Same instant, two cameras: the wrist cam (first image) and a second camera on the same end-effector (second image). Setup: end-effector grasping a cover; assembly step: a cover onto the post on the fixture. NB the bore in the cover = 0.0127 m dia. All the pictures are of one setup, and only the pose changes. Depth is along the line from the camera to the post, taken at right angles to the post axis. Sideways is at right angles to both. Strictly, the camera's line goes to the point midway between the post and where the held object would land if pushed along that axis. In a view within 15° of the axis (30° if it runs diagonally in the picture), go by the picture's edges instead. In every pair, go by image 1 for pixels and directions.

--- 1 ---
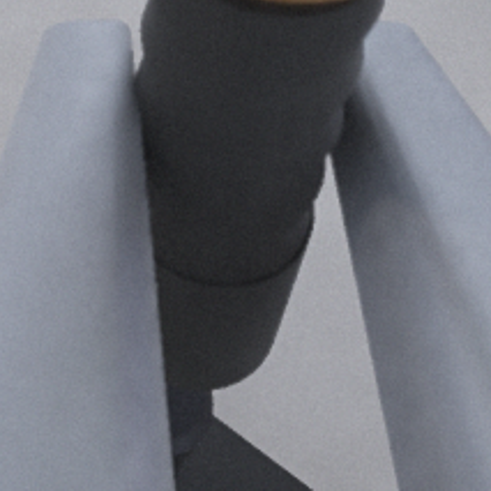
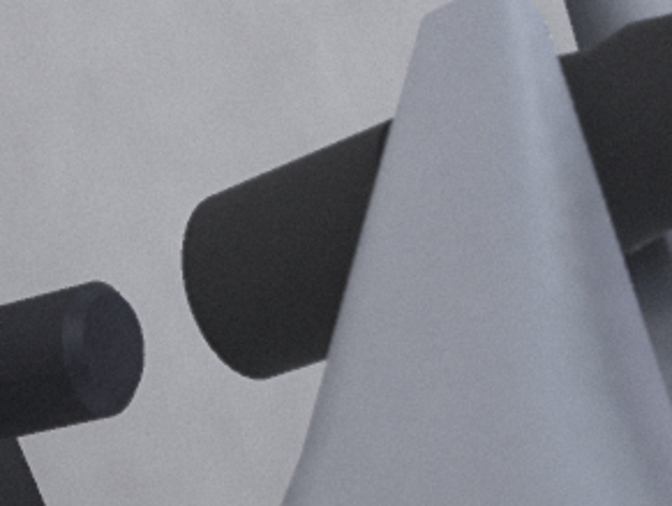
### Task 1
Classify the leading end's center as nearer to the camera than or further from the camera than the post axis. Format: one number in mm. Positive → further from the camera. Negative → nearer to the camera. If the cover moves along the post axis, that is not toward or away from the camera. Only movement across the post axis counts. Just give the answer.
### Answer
2.4

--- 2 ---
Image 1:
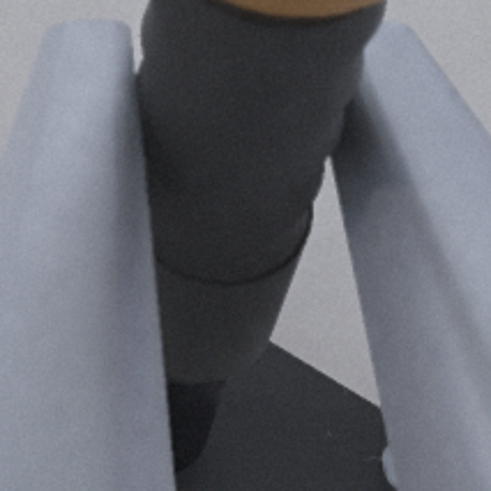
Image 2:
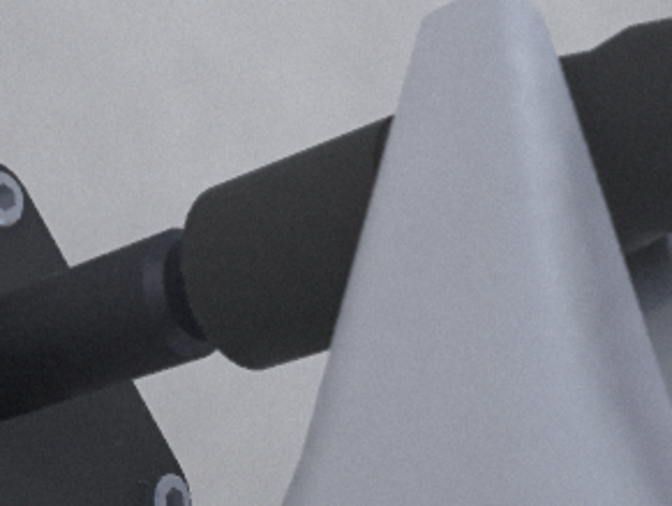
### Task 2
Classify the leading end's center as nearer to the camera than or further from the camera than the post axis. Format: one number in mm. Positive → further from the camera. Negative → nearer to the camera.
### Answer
0.1

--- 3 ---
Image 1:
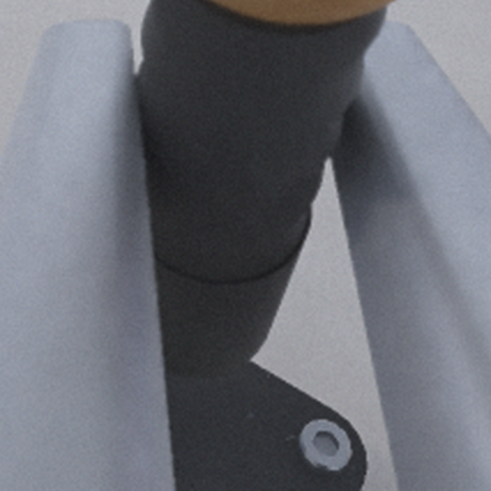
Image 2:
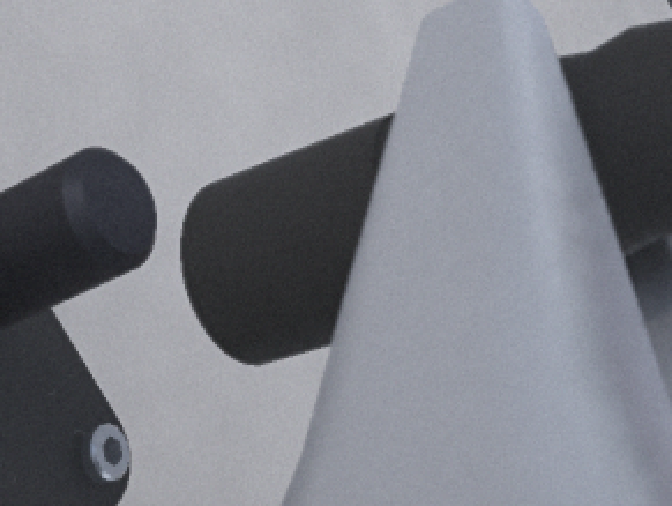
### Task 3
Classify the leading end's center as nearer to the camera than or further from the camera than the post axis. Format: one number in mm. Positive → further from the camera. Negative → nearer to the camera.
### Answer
-3.6

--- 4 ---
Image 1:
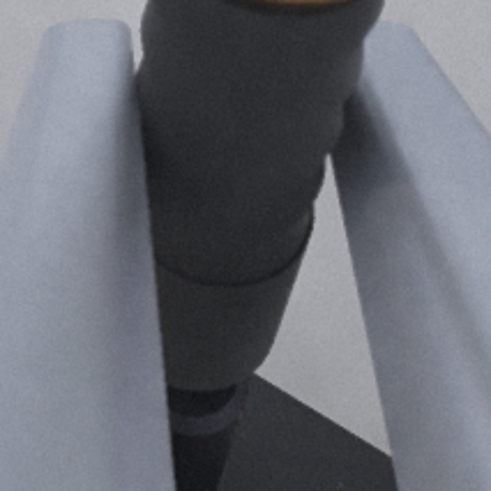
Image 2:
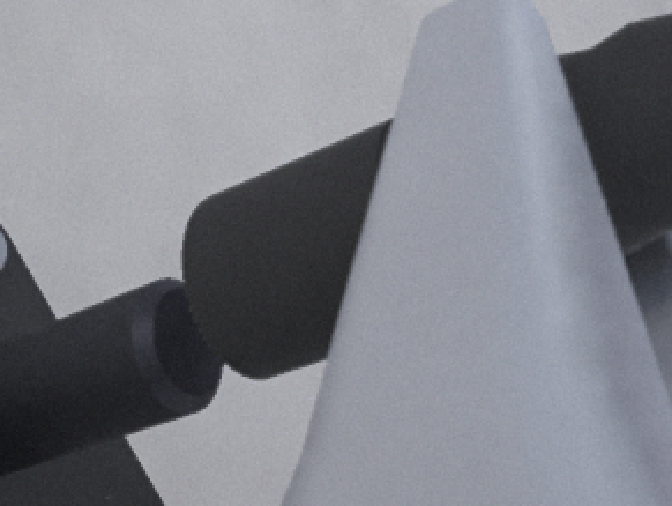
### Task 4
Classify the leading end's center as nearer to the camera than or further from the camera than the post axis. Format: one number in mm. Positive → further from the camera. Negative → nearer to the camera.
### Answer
3.4

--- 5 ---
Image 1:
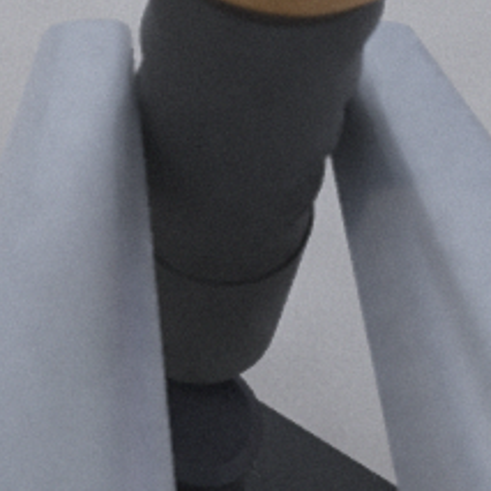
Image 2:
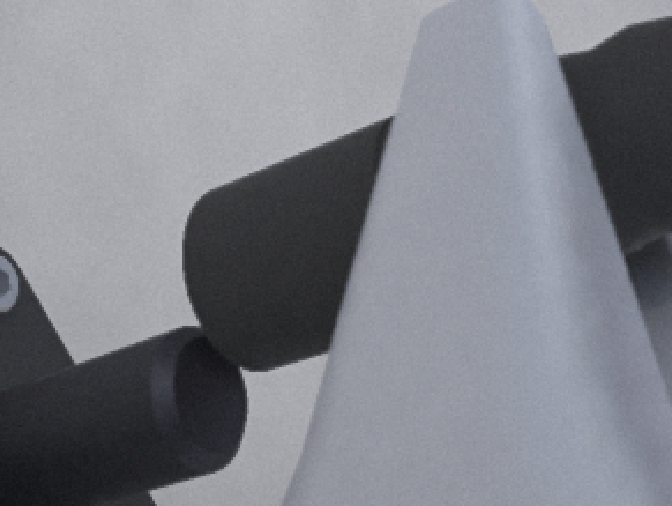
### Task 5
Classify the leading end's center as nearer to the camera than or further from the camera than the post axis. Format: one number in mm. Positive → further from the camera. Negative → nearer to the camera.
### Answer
9.5
